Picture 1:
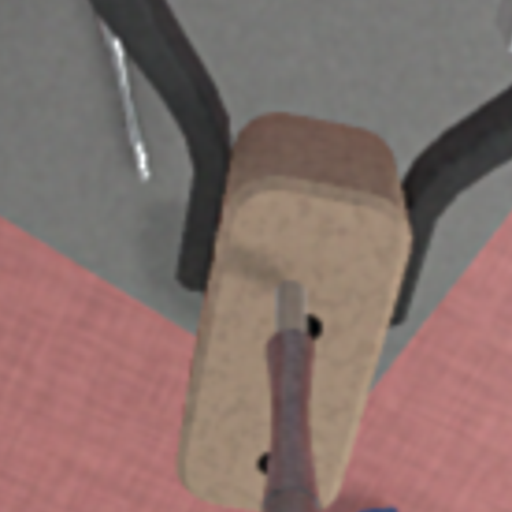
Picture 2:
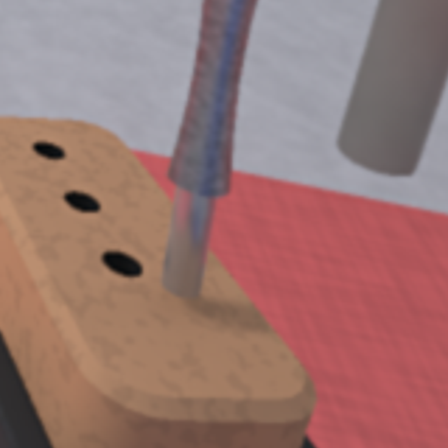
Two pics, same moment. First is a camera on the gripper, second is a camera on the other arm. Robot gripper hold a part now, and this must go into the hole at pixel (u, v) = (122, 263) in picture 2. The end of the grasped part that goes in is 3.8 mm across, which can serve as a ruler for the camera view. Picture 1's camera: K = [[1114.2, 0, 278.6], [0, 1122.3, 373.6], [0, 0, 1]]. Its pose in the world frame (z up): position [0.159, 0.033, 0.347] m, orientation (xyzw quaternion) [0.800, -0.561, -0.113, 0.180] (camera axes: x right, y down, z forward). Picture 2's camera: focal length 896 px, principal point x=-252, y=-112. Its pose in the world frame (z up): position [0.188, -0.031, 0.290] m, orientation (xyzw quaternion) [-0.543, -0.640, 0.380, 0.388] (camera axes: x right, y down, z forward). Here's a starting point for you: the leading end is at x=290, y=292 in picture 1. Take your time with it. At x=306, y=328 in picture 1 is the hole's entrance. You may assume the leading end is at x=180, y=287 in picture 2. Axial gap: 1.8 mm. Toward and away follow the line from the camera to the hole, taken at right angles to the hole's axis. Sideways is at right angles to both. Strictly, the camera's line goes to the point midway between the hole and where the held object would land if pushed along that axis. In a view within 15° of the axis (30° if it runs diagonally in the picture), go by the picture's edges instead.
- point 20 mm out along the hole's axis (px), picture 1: x=307, y=415

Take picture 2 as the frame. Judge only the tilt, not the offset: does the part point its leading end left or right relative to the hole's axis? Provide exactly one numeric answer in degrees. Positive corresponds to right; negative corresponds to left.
4

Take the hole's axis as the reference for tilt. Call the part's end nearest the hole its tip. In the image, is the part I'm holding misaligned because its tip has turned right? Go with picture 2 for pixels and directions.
Yes

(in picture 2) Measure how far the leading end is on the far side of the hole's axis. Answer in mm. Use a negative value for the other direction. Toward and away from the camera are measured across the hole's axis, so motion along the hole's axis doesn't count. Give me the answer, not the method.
-2.7

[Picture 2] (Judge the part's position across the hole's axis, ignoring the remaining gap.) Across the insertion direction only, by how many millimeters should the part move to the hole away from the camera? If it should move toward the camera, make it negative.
+2.7 mm
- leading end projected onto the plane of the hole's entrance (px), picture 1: x=290, y=285
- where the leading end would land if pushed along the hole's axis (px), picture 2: x=176, y=301
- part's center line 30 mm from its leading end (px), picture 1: x=290, y=453

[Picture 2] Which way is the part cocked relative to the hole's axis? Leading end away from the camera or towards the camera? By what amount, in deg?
towards, 4°

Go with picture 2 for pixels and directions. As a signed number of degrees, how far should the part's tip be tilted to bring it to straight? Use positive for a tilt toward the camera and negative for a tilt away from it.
-4°
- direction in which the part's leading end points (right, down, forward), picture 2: [-0.05, 0.98, 0.20]
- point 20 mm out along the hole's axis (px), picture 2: x=161, y=104

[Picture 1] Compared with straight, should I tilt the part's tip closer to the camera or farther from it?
Farther from the camera.
